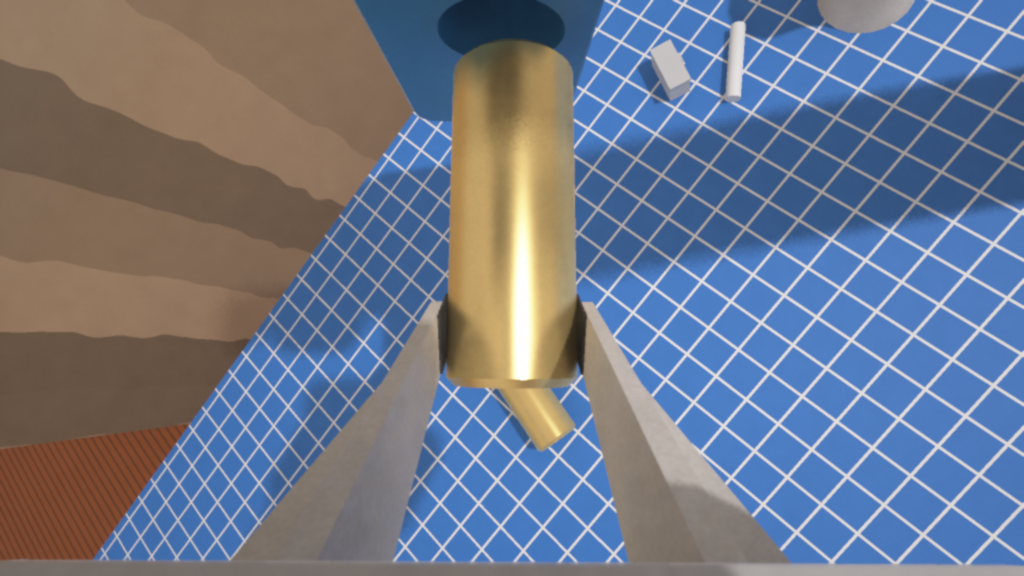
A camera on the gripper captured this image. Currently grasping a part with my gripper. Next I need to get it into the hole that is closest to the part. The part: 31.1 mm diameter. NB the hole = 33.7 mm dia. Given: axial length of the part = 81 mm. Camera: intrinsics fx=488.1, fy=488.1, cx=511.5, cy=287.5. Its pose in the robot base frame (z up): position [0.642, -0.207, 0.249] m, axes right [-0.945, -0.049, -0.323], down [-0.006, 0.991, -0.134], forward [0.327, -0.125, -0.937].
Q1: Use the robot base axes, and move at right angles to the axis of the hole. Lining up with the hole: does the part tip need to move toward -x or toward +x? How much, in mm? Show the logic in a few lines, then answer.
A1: Move to the right ≈ -3.2 mm, along [-0.94, -0.04, -0.34]
Move further from the camera ≈ 1.4 mm, along [0.34, -0.12, -0.93]
x: -3.2 × -0.94 + 1.4 × 0.34 = 3.5 mm
So: 3.5 mm +x
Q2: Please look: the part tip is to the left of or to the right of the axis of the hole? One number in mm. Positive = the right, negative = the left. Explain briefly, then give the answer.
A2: Tip at (513, 72), hole at (501, 32)
Gap along the axis ≈ 11.1 mm
Pushed straight in, it lands at (513, 30)
Its miss has a component of 12.1 px to the right
Scale that way ≈ 3.8 px/mm
Offset = 12.1 / 3.8 = 3.2 mm
So: 3.2
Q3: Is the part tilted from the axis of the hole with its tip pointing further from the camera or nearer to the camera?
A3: further
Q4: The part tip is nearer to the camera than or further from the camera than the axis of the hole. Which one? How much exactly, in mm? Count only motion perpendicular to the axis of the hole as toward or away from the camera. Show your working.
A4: Tip at (513, 72), hole at (501, 32)
Gap along the axis ≈ 11.1 mm
Pushed straight in, it lands at (513, 30)
Its miss has a component of 2.7 px nearer to the camera
Scale that way ≈ 2.02 px/mm
Offset = 2.7 / 2.02 = 1.3 mm
So: 1.3 mm nearer
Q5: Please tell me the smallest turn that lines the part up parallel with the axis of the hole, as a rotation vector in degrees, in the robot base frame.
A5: [-8, 0, -3]
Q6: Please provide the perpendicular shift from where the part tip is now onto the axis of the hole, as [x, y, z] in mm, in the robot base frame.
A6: [3.5, 0.0, -0.2]
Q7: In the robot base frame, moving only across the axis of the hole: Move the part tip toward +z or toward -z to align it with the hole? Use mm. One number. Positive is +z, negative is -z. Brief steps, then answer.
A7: Move to the right ≈ -3.2 mm, along [-0.94, -0.04, -0.34]
Move further from the camera ≈ 1.4 mm, along [0.34, -0.12, -0.93]
z: -3.2 × -0.34 + 1.4 × -0.93 = -0.2 mm
So: -0.2
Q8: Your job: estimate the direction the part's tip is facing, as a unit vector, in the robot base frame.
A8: [0.05, -1.00, -0.01]
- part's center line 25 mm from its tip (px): (512, 163)
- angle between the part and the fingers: 63°
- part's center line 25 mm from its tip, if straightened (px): (512, 167)
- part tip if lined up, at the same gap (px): (501, 74)
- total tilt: 8°
